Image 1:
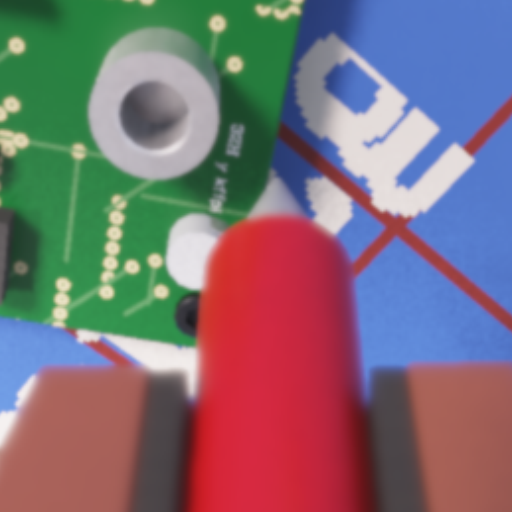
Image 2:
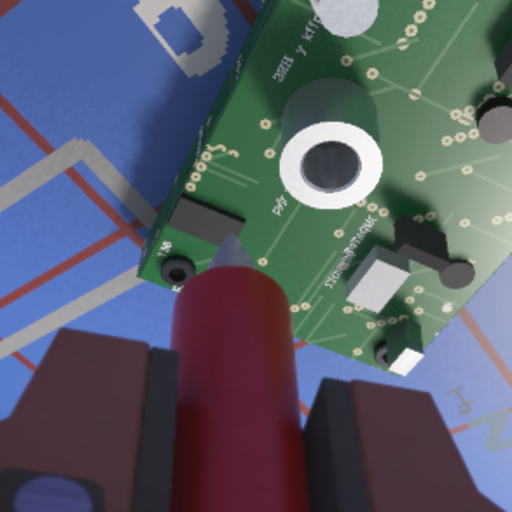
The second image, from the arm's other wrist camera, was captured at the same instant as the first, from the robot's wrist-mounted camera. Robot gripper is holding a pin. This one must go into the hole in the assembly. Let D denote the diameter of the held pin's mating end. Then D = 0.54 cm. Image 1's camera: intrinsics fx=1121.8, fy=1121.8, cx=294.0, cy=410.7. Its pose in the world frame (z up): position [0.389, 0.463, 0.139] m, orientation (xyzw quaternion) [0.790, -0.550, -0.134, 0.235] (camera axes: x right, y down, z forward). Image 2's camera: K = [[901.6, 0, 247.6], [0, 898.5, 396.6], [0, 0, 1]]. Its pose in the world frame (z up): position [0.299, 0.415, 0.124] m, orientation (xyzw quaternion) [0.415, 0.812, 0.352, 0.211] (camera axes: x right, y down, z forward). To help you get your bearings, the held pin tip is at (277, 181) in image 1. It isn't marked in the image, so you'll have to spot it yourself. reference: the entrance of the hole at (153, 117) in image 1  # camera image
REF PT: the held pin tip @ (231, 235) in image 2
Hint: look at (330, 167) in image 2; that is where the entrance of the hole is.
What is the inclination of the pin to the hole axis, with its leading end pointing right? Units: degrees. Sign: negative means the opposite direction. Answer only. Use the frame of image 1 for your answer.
1
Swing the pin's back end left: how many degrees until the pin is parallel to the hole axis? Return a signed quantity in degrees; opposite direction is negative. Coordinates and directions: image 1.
-1
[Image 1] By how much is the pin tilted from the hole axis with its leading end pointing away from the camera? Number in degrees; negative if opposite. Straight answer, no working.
-9
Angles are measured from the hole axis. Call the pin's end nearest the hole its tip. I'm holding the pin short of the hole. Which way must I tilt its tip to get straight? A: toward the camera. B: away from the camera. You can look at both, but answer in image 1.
B
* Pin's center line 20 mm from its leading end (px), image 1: (278, 305)
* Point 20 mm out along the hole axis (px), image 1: (140, 182)
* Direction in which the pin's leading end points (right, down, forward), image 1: [-0.02, -0.65, 0.76]
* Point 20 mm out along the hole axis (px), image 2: (332, 264)
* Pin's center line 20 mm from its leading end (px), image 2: (232, 336)
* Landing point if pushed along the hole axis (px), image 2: (240, 143)
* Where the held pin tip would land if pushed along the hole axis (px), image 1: (271, 119)
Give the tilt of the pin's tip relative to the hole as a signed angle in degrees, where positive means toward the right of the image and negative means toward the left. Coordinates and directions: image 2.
-4°
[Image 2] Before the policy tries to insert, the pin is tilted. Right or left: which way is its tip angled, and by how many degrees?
Left, 4 degrees
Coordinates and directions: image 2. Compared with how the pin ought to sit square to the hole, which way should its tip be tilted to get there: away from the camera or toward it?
Toward it
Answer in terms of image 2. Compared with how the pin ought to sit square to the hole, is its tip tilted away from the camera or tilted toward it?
Away from the camera
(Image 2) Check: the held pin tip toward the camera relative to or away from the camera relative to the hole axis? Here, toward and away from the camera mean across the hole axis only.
Toward
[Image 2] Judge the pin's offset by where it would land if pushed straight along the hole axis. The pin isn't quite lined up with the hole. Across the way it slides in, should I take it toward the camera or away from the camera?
away
